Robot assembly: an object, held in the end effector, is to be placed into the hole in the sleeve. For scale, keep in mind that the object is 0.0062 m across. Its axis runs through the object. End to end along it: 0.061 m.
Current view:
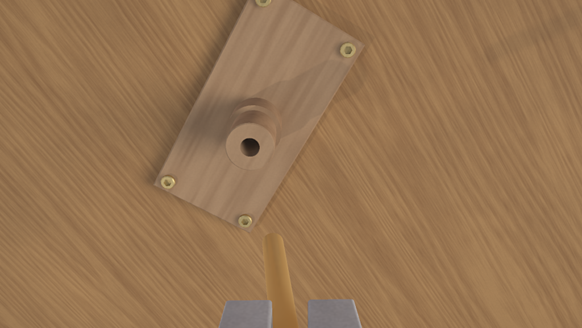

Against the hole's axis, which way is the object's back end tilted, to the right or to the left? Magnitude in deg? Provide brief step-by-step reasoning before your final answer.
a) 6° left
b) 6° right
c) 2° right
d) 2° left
Tip at x=272, y=242
30 mm back along its center line: x=281, y=306
If it were straight, that would be at x=268, y=307
The difference has a component of 12.9 px to the right
At about 4.31 px/mm, that's 12.9 / 4.31 = 3.0 mm
Its back end leans asin(3.0 / 30) = 6° that way, so its tip points to the left
So: b
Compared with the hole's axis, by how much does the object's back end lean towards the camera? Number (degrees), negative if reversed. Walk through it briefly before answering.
If it were straight, the object would be seen about 30° from end-on
It's seen about 30° from end-on
Its back end leans 30 - 30 = 0°
So: 0
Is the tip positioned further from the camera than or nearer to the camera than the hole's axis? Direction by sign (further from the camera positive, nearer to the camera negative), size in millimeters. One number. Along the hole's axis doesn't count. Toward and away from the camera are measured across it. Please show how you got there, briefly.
Tip at x=272, y=242, hole at x=249, y=147
Gap along the axis ≈ 44.0 mm
Pushed straight in, it lands at x=276, y=184
Its miss has a component of 32.6 px further from the camera
Scale that way ≈ 2.48 px/mm
Offset = 32.6 / 2.48 = 13.1 mm
So: 13.1
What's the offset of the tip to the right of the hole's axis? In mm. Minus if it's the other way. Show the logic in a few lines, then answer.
Tip at x=272, y=242, hole at x=249, y=147
Gap along the axis ≈ 44.0 mm
Pushed straight in, it lands at x=276, y=184
Its miss has a component of 32.2 px to the right
Scale that way ≈ 2.65 px/mm
Offset = 32.2 / 2.65 = 12.2 mm
So: 12.2
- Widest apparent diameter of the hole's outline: 20 px
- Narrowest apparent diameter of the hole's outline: 19 px
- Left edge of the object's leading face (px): x=262, y=241
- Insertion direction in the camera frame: [0.00, -0.34, 0.94]
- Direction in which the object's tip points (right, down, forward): [-0.10, -0.34, 0.94]
